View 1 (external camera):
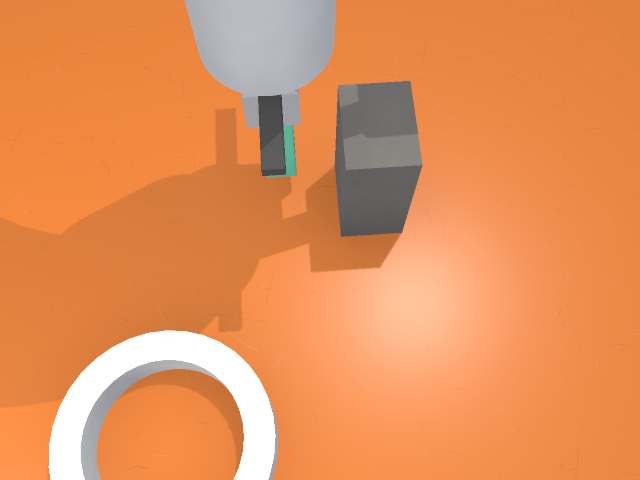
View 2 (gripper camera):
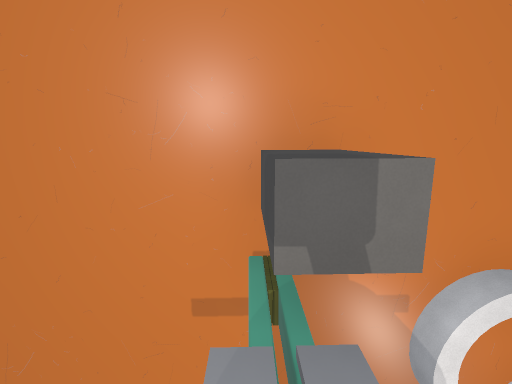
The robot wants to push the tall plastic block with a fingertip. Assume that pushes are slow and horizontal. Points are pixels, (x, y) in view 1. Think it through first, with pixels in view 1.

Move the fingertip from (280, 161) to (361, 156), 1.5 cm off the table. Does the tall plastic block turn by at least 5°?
Center of mass: (372, 165)
Looking along the push, its line passes 2.0 cm left of the center of mass.
Pushing on the left turns it clockwise.
Answer: Yes
